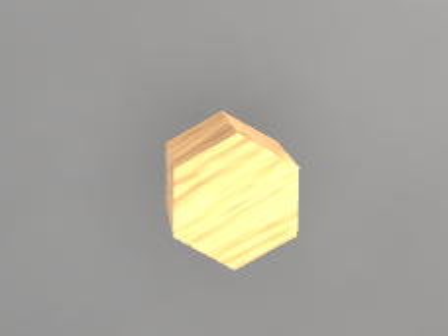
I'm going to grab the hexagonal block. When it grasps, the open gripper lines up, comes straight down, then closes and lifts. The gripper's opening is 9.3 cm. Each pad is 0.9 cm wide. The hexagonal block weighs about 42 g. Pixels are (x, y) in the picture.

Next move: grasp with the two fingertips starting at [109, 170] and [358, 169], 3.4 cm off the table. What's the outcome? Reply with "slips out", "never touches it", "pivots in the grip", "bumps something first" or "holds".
holds
